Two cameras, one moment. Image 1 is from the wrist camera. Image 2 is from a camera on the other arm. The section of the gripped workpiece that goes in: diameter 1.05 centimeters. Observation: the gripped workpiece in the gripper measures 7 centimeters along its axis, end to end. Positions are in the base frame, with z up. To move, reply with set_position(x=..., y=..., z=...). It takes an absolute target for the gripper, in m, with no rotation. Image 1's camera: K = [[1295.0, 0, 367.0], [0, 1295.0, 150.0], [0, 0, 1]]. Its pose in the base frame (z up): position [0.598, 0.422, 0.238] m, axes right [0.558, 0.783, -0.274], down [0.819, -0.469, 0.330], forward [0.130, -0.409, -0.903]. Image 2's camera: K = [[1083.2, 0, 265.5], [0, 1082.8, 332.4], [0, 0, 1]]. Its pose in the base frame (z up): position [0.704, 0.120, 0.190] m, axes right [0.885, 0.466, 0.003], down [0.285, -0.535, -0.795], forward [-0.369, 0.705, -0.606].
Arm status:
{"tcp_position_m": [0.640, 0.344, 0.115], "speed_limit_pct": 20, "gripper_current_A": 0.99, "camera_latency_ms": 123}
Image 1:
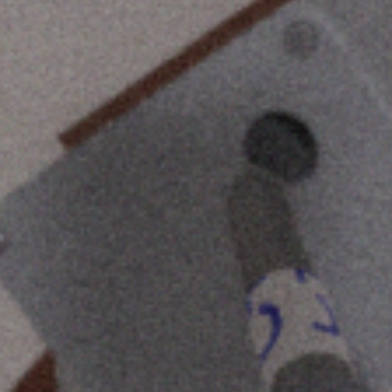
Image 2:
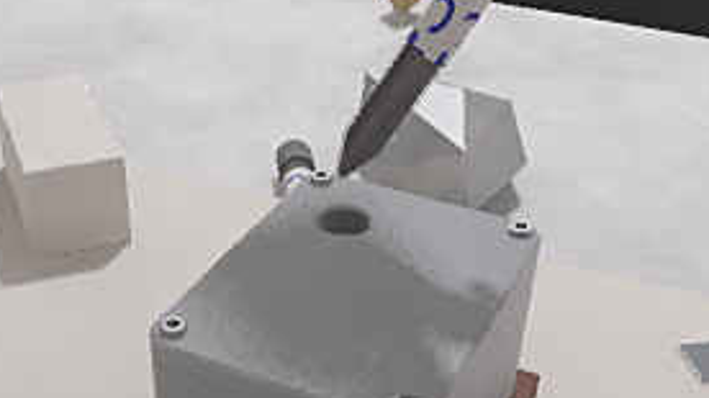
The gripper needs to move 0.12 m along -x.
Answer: set_position(x=0.520, y=0.344, z=0.115)
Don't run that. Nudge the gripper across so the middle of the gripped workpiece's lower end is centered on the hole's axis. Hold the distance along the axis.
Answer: set_position(x=0.642, y=0.345, z=0.115)
